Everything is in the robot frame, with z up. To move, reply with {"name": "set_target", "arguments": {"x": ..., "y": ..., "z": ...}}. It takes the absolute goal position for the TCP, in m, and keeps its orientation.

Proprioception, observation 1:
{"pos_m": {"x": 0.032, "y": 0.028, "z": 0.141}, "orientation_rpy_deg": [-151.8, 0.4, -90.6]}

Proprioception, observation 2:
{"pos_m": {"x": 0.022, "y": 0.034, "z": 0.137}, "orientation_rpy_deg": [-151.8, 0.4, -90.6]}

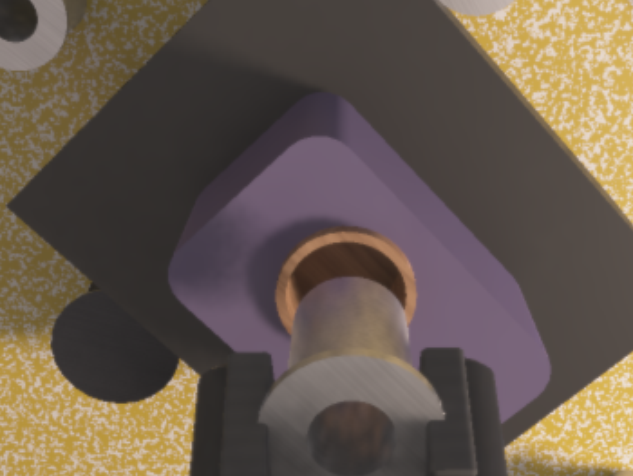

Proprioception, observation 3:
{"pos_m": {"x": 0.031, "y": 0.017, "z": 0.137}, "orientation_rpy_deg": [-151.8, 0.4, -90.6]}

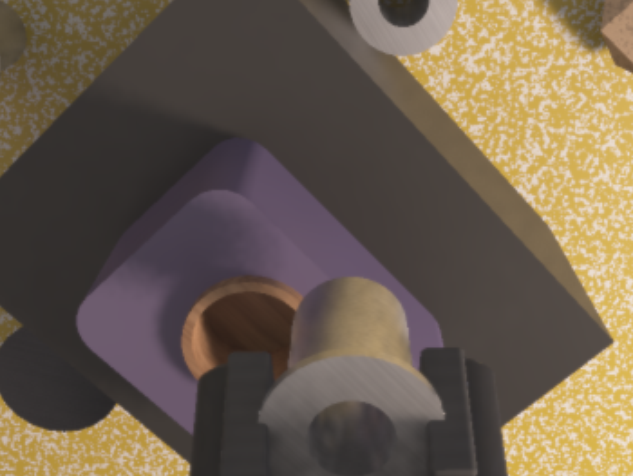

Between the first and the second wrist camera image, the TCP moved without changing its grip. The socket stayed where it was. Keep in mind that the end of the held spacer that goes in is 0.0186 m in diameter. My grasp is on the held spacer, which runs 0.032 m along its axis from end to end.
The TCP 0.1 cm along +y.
{"name": "set_target", "arguments": {"x": 0.031, "y": 0.018, "z": 0.137}}
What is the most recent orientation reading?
[-151.8, 0.4, -90.6]
